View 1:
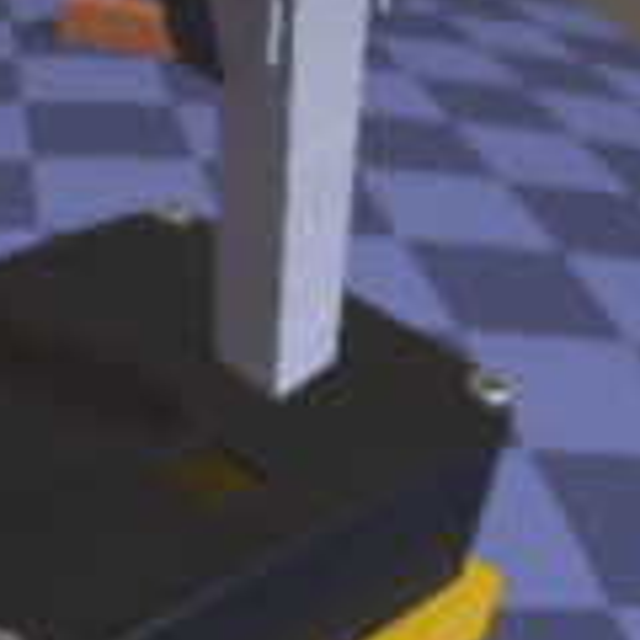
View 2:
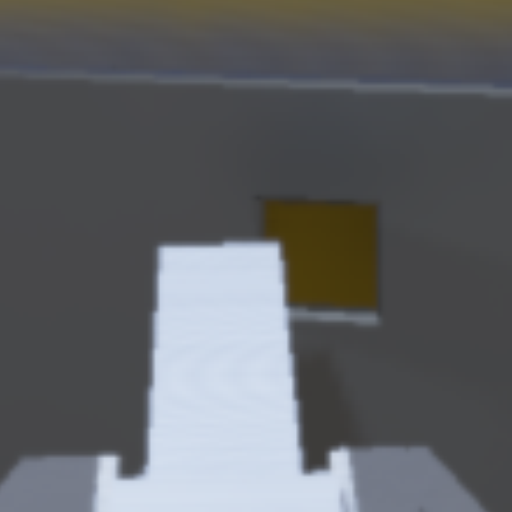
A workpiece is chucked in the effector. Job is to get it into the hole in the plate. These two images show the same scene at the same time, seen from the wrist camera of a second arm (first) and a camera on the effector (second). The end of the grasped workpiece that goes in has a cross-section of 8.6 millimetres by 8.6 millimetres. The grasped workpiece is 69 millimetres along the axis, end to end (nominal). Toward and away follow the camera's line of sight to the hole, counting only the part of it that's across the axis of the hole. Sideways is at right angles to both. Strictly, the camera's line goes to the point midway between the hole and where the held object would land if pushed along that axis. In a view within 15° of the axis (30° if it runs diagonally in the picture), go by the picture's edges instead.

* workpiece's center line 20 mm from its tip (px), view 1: (282, 210)
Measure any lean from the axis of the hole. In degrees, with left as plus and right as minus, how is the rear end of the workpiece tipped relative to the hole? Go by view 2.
-10°
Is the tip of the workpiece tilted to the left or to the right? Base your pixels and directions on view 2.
The tip is tilted to the left.
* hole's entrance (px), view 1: (212, 469)
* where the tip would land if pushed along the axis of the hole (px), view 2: (264, 225)
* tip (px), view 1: (274, 358)
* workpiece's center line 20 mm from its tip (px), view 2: (222, 396)
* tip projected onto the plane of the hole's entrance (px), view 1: (257, 467)
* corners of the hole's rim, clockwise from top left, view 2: (260, 202), (375, 208), (374, 317), (263, 310)
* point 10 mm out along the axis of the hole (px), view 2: (291, 313)
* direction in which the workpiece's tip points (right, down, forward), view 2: [0.04, -0.49, 0.87]
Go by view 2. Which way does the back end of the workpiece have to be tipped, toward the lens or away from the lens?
Away from the lens
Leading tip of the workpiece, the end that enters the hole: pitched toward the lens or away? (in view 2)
Away
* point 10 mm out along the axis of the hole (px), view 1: (222, 394)
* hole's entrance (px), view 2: (318, 260)
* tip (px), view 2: (220, 301)
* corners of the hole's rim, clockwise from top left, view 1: (153, 464), (213, 435), (271, 475), (212, 506)
